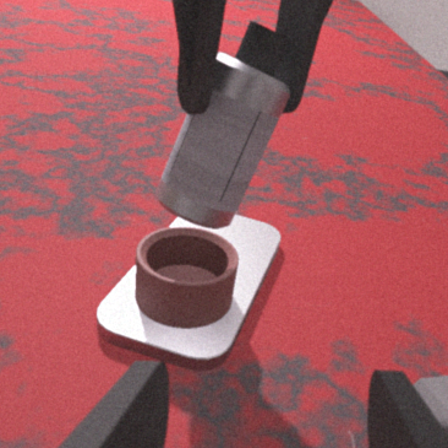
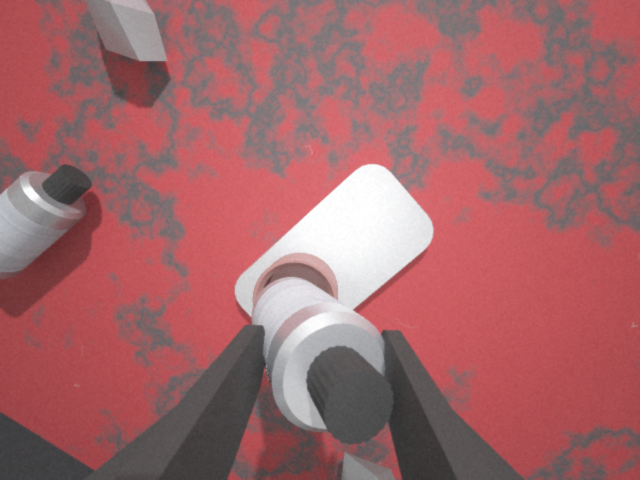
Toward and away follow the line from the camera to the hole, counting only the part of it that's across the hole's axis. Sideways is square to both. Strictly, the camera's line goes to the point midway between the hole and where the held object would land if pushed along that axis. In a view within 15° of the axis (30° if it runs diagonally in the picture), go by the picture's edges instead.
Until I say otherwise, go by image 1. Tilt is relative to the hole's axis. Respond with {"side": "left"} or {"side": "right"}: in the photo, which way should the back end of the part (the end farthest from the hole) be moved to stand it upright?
{"side": "left"}
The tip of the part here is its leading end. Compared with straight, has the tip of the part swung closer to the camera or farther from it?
closer
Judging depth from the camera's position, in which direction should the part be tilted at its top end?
Toward the camera's position
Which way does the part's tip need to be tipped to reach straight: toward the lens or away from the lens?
Away from the lens, by 13°.
